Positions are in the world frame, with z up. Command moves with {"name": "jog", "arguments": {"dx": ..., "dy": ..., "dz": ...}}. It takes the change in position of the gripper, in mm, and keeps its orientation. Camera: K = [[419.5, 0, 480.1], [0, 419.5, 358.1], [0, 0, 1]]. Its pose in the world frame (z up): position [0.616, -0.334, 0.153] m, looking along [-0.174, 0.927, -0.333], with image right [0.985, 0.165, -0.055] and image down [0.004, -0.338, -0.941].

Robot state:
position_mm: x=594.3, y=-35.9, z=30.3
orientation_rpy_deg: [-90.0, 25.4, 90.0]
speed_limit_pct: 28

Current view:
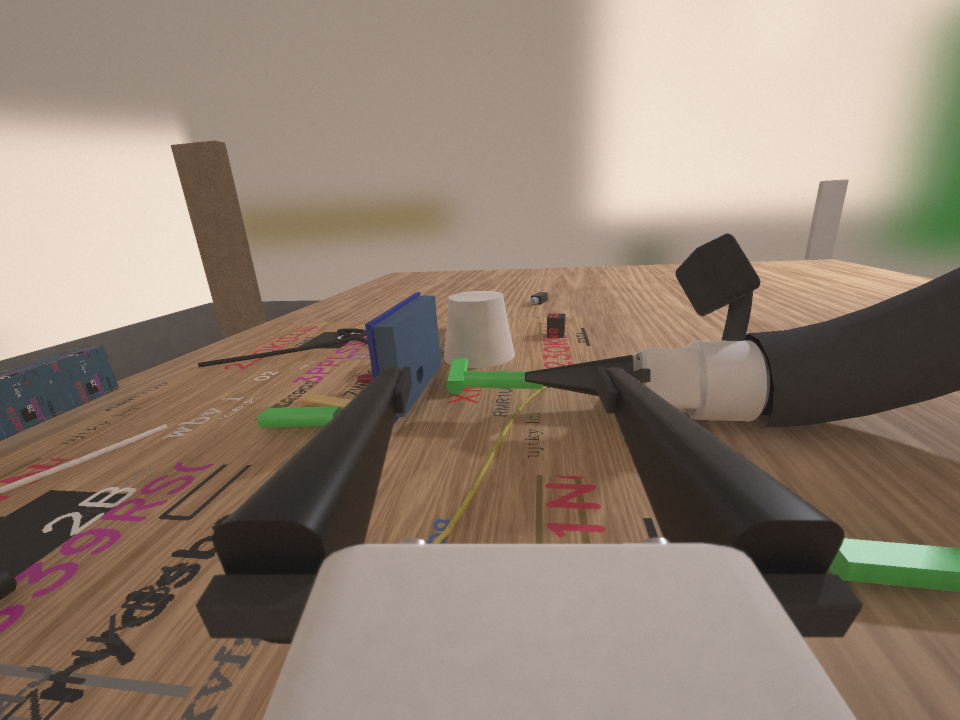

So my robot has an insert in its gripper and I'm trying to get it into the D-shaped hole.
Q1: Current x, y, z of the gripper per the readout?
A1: x=594.3, y=-35.9, z=30.3
